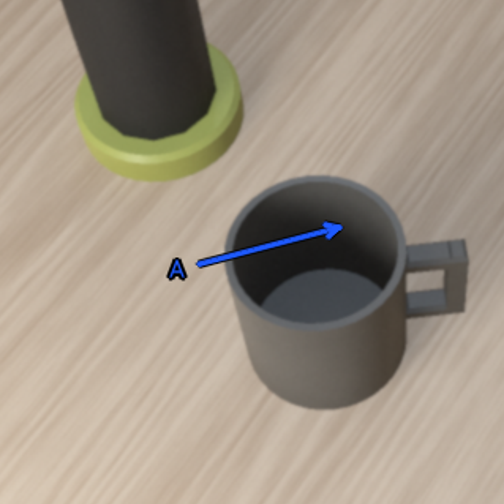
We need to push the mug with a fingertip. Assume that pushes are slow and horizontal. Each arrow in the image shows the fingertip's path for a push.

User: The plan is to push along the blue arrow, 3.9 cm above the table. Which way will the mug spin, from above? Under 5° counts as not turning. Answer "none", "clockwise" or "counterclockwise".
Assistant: clockwise

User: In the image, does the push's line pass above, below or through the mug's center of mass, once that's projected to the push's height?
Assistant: Above it

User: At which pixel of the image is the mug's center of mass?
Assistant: [335, 301]

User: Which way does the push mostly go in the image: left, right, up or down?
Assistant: right
